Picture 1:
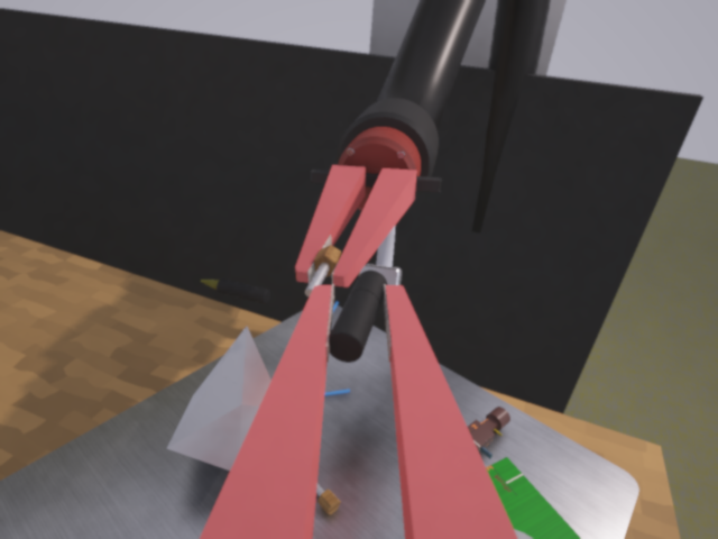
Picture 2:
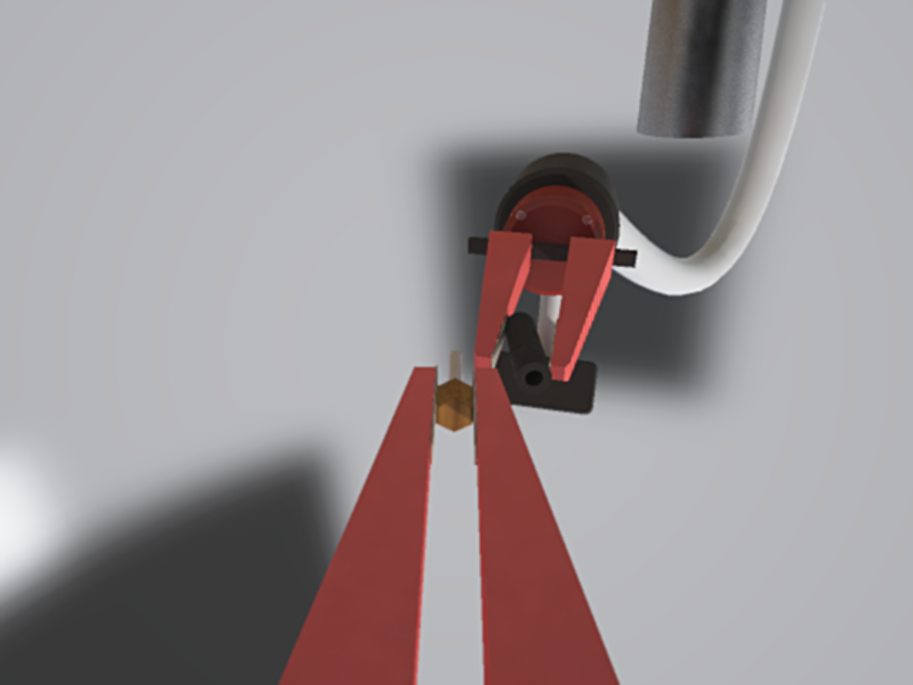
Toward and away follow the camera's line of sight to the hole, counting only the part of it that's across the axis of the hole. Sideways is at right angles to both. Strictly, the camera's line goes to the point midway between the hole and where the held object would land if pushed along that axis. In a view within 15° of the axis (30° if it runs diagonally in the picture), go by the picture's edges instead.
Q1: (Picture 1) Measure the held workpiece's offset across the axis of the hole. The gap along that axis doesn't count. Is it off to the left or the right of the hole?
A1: left

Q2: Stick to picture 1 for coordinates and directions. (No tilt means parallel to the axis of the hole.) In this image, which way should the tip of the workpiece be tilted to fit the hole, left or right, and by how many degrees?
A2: Left, 2 degrees

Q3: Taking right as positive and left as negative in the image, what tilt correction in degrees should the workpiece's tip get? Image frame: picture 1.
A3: -2°

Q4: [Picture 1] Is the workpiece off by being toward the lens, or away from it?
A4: Away from the lens, 19 mm.

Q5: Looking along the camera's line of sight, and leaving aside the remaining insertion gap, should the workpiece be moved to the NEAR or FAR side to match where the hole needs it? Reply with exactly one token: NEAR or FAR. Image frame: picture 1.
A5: NEAR
